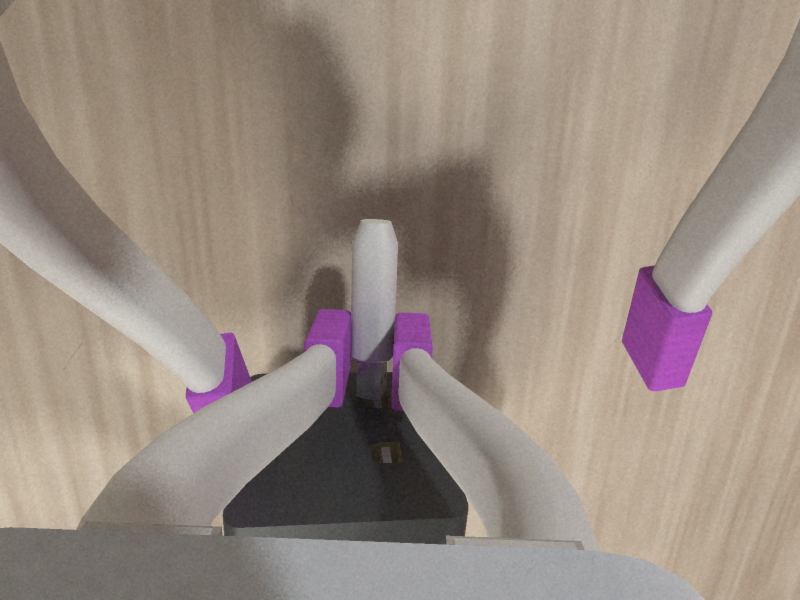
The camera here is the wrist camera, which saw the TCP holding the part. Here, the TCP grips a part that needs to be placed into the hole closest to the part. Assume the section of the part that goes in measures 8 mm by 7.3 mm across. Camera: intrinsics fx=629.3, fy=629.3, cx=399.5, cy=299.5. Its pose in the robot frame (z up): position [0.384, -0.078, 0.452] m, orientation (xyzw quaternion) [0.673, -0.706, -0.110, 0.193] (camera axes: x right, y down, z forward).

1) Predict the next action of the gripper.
Swing the part's back end 8° toward the viewer, pivoting on its tip. Twist it 20° anticlockwise, as seen from its back end. Move the part 0.21 cm to the right and 0.15 cm toward the viewer. Then guide it straight in.
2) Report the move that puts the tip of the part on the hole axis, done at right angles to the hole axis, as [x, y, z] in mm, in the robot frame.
[-0.2, -1.9, 1.7]
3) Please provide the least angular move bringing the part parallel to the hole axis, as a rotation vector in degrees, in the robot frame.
[-1, -8, 0]
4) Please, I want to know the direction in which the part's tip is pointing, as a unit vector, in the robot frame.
[-0.99, 0.08, 0.14]
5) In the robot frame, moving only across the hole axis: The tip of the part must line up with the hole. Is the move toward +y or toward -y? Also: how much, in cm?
-y, 0.19 cm
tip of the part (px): (370, 394)
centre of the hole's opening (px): (377, 399)
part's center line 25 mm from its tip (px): (373, 313)
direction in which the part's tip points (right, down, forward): [-0.04, 0.96, 0.28]
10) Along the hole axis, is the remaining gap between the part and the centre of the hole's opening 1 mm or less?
yes
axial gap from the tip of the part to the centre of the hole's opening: 0.07 cm
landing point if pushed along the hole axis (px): (370, 396)
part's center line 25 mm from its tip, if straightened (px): (374, 317)
